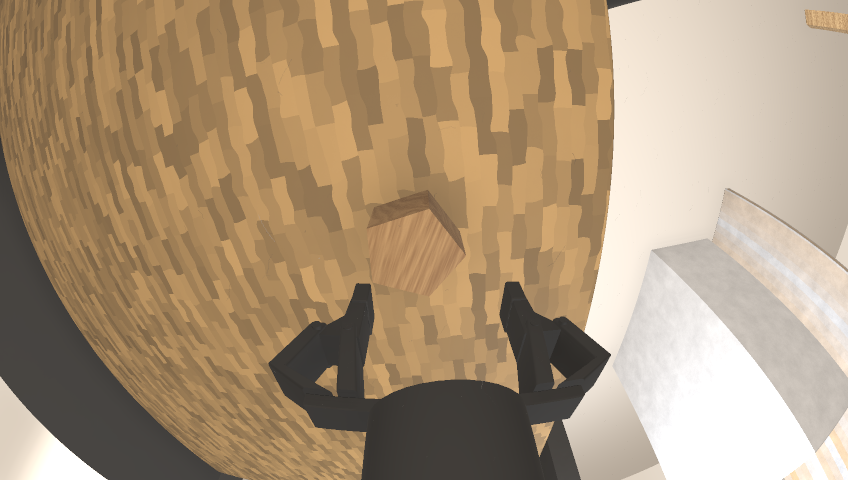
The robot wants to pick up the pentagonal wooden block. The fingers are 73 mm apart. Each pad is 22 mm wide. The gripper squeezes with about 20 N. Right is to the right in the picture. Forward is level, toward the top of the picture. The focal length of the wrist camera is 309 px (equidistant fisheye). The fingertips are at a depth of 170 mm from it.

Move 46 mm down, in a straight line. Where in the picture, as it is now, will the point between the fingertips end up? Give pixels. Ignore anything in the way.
(434, 257)

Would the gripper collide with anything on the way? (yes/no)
yes

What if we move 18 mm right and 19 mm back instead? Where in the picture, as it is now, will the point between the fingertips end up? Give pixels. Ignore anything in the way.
(467, 325)
